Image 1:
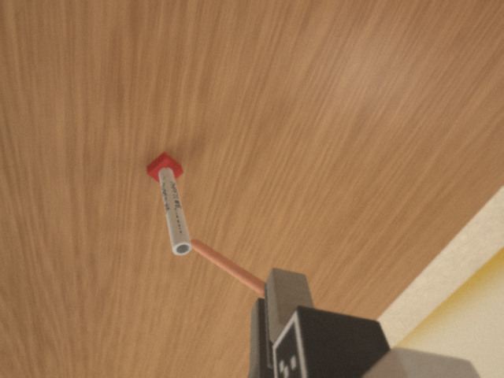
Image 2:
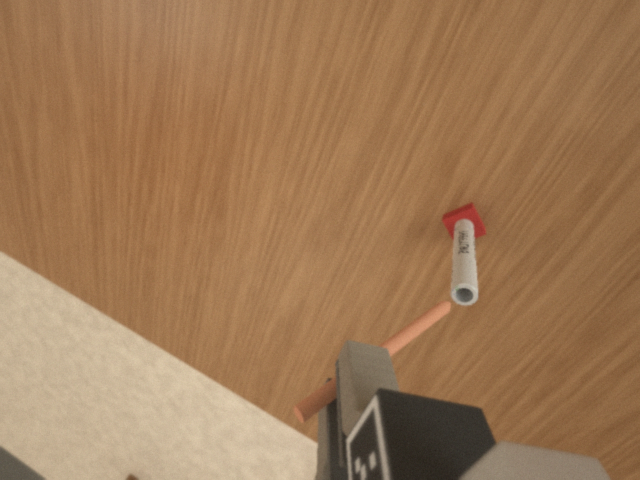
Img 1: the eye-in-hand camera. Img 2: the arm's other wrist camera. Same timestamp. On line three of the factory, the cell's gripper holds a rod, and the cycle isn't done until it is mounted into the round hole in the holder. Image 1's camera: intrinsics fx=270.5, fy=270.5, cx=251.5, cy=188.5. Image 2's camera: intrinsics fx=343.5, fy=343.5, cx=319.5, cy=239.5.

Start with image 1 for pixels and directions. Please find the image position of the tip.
(191, 241)
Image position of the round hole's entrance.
(182, 249)
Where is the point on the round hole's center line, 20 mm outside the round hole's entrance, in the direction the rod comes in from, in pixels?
(190, 284)
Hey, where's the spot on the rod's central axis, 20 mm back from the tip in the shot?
(221, 261)
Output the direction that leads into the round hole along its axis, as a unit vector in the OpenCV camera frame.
[-0.35, -0.58, 0.73]
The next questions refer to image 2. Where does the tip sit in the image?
(448, 303)
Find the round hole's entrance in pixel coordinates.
(464, 295)
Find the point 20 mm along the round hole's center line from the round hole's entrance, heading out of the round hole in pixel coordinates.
(464, 329)
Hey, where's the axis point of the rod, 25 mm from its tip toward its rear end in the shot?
(404, 336)
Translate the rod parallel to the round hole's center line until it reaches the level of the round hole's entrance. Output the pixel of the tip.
(448, 302)
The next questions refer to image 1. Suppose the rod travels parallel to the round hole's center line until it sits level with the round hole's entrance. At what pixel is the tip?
(191, 240)
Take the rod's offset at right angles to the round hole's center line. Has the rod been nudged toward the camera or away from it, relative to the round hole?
Toward it
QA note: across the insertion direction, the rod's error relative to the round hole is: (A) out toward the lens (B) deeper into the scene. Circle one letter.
A
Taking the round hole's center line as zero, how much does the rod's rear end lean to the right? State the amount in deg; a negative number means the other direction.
30.6
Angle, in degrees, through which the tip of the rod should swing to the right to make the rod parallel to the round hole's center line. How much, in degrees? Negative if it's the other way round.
30.6
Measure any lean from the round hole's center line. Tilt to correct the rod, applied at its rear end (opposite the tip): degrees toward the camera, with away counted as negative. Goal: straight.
-4.6°
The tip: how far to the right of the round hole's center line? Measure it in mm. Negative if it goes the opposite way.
4.6
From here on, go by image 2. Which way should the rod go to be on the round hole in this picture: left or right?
right
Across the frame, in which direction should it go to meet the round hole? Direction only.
right
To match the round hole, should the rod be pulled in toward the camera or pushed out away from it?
Pulled in
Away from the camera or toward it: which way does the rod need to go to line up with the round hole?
toward
